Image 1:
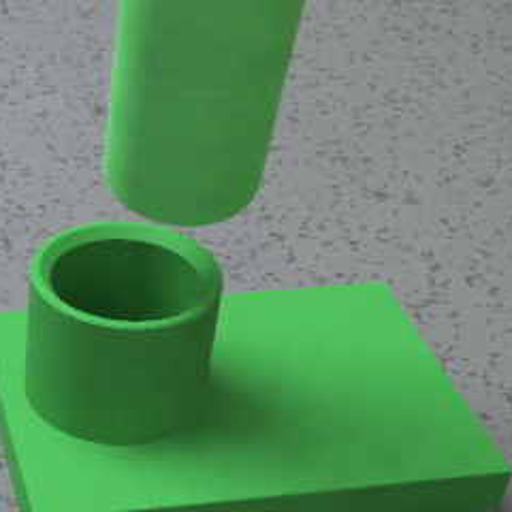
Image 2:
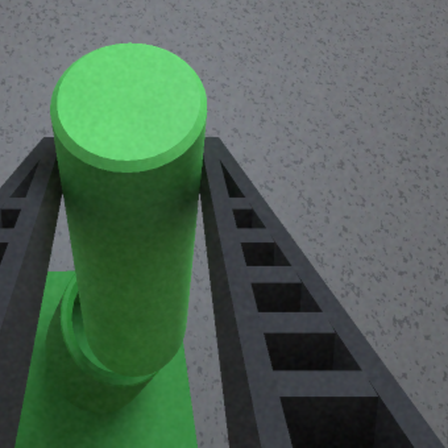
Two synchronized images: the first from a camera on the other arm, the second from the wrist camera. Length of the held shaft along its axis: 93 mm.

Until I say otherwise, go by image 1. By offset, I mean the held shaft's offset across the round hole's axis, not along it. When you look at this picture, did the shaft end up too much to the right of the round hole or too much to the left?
right
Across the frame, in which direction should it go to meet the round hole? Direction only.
left
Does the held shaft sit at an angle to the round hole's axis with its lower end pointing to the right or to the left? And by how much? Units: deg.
1° left
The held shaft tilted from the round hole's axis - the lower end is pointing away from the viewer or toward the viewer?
Away
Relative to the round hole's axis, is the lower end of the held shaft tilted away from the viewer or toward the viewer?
Away
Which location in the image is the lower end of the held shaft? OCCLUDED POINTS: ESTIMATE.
[181, 173]
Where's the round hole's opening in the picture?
[126, 270]
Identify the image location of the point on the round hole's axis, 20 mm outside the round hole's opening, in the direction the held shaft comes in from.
[137, 173]
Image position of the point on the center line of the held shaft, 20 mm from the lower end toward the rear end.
[196, 82]
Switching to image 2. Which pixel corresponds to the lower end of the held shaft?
[135, 318]
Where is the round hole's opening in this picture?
[120, 314]
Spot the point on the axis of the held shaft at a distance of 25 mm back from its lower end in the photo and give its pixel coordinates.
[134, 275]
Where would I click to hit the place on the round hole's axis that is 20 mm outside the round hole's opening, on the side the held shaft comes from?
[137, 288]
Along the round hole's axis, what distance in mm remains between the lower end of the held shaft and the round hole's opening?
20.2 mm
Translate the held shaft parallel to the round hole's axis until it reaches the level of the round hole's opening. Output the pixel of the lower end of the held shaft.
[117, 343]
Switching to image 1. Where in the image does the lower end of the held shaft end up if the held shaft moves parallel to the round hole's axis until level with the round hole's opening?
[167, 272]
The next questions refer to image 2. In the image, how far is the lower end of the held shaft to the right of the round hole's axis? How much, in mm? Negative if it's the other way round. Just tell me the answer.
-0.5
